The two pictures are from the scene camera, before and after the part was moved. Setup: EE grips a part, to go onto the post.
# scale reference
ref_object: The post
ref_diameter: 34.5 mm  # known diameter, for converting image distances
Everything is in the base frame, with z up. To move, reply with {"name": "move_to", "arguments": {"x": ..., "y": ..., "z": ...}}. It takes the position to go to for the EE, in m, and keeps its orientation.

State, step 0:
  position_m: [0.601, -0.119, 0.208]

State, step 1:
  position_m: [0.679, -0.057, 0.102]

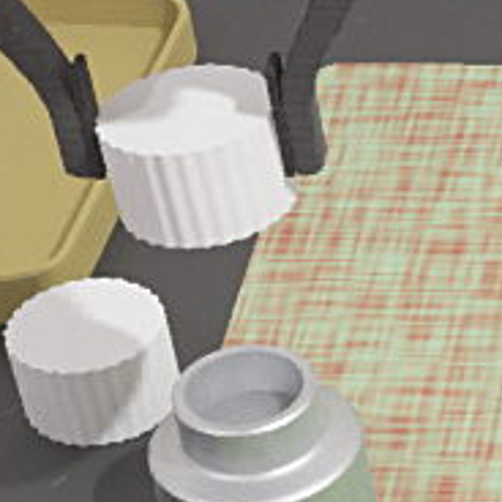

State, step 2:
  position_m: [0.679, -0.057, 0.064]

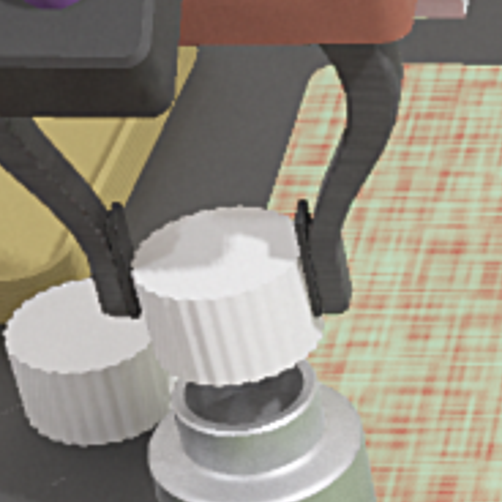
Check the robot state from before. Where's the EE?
[0.679, -0.057, 0.064]

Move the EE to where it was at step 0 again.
{"name": "move_to", "arguments": {"x": 0.601, "y": -0.119, "z": 0.208}}
